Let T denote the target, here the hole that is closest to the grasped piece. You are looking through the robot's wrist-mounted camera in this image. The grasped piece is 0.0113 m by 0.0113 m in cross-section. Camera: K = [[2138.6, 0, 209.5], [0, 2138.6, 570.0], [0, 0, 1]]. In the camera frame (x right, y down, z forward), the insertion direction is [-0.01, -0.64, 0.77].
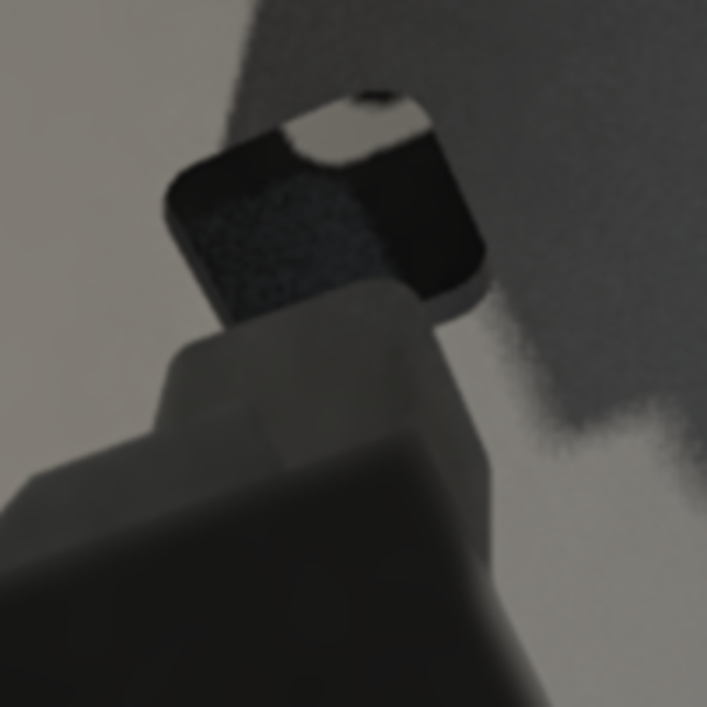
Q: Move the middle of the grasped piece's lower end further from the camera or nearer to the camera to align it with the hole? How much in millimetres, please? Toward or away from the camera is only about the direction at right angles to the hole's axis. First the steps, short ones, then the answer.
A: Tip at (329,425), hole at (329,242)
Gap along the axis ≈ 10.5 mm
Pushed straight in, it lands at (317,288)
Its miss has a component of 44.6 px further from the camera
Scale that way ≈ 19.03 px/mm
Offset = 44.6 / 19.03 = 2.3 mm
Answer: 2.3 mm nearer
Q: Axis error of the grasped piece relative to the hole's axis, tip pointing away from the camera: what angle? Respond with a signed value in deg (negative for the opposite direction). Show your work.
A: If it were straight, the grasped piece would be seen about 36° from end-on
It's seen about 29° from end-on
Its back end leans 36 - 29 = 7° nearer to the camera, so its tip points further from the camera
Answer: 7
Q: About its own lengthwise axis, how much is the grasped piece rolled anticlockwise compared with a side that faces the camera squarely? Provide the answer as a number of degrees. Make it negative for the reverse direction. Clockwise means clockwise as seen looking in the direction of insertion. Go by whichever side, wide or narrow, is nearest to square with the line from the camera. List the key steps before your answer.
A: Across its tip, its midline runs from (206,466) to (456,381)
Square to the camera, that would run from (195,409) to (464,440)
So it's rolled about 28° anticlockwise
Answer: 28
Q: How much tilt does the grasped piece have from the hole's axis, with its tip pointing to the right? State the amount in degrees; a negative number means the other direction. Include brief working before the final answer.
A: Tip at (329,425)
10 mm back along its center line: (314,554)
If it were straight, that would be at (342,579)
The difference has a component of 25.8 px to the left
At about 26.43 px/mm, that's 25.8 / 26.43 = 1.0 mm
Its back end leans asin(1.0 / 10) = 6° that way, so its tip points to the right
Answer: 6
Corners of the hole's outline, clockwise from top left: (141,184), (407,71), (510,298), (260,396)
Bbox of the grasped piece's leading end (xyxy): [150, 264, 504, 570]
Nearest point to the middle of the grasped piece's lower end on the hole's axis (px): (342,377)
